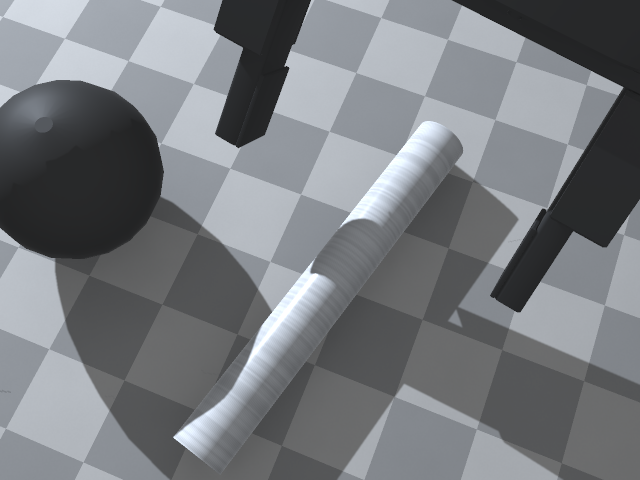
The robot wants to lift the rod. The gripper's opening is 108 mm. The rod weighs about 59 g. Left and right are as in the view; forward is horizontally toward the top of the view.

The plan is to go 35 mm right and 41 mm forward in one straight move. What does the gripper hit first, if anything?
Nothing
